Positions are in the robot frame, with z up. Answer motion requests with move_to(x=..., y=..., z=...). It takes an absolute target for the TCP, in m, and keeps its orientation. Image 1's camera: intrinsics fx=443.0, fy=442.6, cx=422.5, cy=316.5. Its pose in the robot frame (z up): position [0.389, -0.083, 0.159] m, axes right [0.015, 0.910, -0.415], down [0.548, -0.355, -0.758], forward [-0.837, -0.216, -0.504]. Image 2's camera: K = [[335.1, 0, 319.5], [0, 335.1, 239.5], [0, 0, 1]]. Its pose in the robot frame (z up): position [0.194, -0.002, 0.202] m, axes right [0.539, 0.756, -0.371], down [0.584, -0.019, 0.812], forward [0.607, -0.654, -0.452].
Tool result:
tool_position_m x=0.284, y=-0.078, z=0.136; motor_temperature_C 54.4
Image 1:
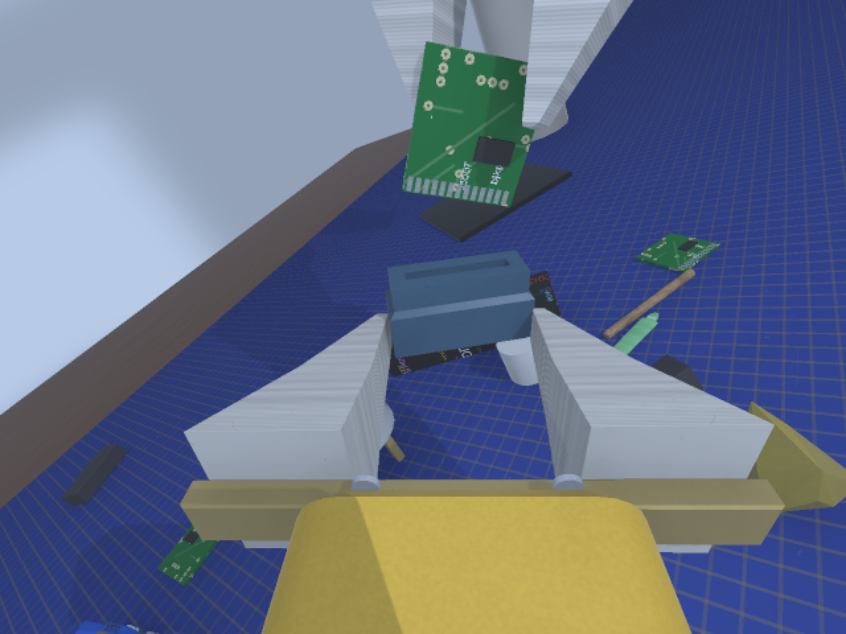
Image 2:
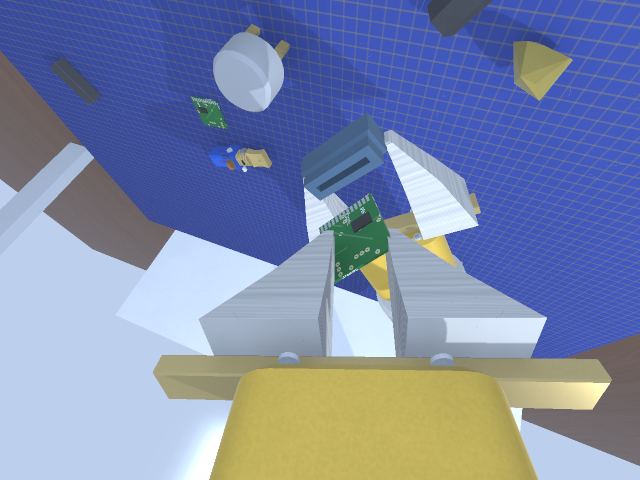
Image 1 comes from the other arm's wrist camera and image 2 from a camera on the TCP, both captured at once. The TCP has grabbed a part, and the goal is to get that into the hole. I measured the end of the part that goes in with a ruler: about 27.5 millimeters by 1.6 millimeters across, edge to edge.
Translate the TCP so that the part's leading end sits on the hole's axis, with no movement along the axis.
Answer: move_to(x=0.282, y=-0.078, z=0.136)
